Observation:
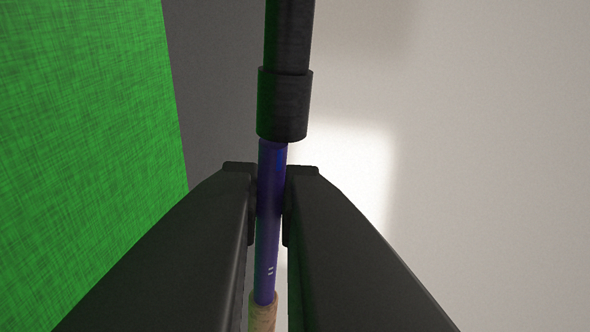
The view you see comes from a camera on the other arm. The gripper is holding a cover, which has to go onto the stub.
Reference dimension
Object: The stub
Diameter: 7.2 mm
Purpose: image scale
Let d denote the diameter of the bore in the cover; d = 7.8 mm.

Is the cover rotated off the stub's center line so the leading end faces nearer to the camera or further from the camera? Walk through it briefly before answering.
Leading end at [281, 133]
20 mm back along its center line: [287, 43]
If it were straight, that would be at [288, 46]
The difference has a component of 4.0 px further from the camera
At about 1.37 px/mm, that's 4.0 / 1.37 = 2.9 mm
Its back end leans asin(2.9 / 20) = 8° that way, so its leading end points nearer to the camera
Answer: nearer
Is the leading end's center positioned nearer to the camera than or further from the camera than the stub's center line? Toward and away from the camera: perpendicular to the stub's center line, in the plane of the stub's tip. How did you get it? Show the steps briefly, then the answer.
Leading end at [281, 133], stub at [273, 141]
Gap along the axis ≈ 3.3 mm
Pushed straight on, it lands at [280, 145]
Its miss has a component of 3.6 px nearer to the camera
Scale that way ≈ 2.15 px/mm
Offset = 3.6 / 2.15 = 1.7 mm
Answer: nearer
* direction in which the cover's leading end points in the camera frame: [-0.08, 0.89, 0.44]
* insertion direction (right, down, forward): [-0.09, 0.82, 0.57]
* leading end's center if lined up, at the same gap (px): [274, 129]
